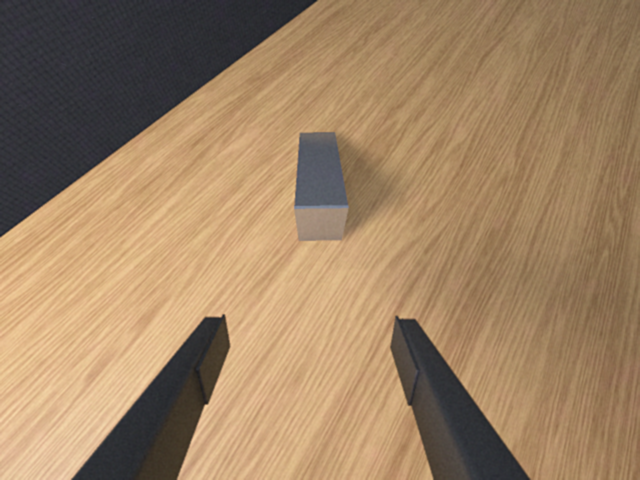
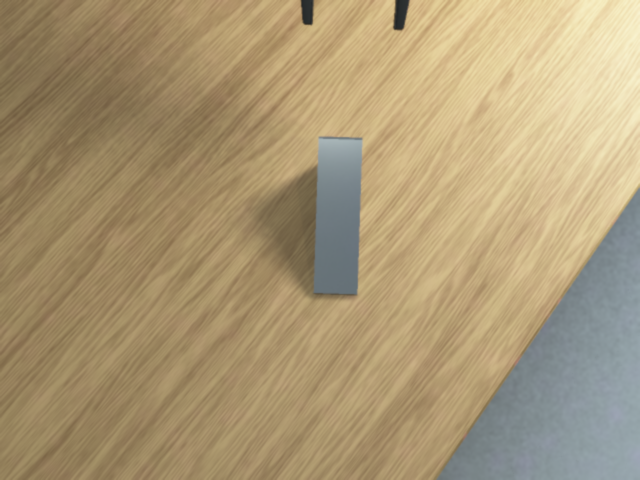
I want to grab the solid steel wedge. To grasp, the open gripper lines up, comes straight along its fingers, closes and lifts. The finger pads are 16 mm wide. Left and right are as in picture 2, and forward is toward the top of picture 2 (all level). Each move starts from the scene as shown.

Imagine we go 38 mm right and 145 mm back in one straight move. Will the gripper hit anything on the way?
No.

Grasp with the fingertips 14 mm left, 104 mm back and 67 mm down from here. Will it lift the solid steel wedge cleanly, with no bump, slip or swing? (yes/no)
yes

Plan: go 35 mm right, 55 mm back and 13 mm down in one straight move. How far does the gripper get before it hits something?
All the way

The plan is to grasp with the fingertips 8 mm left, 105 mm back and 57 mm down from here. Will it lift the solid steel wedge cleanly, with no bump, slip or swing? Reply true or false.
true

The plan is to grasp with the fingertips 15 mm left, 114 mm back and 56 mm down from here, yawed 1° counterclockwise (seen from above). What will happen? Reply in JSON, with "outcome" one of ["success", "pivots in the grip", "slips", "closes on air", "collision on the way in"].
{"outcome": "success"}

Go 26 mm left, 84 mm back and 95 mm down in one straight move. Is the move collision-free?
No
